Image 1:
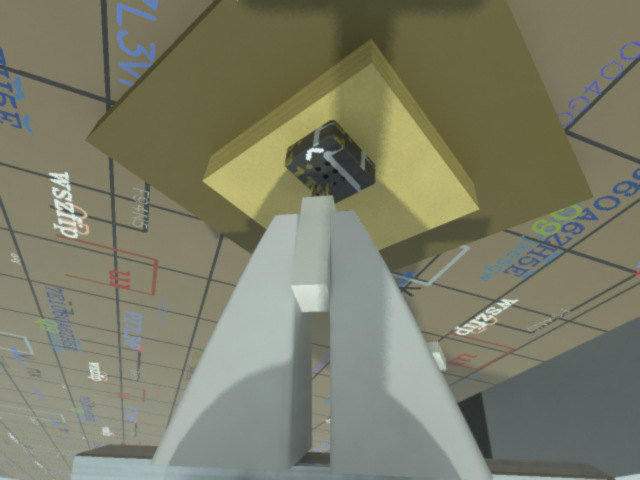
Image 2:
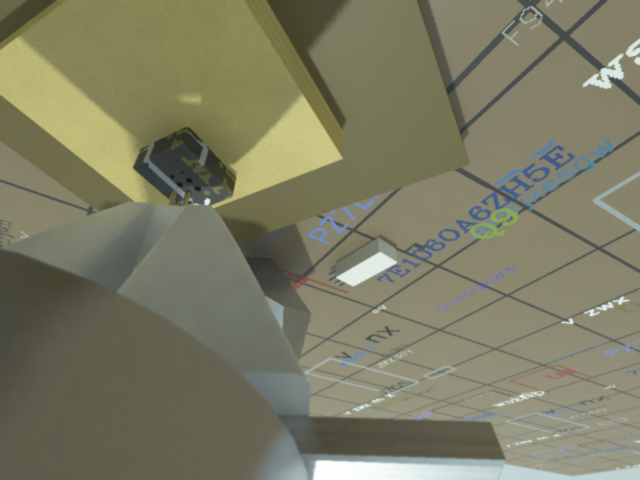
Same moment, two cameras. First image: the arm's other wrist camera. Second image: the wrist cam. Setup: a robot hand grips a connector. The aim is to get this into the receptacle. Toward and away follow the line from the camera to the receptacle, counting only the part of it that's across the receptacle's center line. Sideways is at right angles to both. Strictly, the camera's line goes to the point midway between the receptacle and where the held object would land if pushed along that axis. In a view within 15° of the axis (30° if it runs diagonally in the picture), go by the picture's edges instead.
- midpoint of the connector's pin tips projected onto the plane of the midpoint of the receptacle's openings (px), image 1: (324, 176)
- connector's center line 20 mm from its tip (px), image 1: (317, 251)
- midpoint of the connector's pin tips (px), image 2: (184, 202)
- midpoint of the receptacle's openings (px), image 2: (184, 183)
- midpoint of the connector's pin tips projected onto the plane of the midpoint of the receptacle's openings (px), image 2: (190, 182)
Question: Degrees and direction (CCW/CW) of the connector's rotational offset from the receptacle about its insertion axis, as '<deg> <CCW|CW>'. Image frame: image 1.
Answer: 30 CW
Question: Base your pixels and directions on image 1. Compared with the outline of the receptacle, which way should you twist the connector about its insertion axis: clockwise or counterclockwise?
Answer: Twist it counterclockwise.
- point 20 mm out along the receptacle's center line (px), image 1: (326, 226)
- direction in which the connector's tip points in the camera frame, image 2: [0.02, -0.79, 0.62]
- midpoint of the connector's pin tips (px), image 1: (322, 194)
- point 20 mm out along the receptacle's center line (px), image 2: (166, 240)
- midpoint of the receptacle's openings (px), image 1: (330, 174)
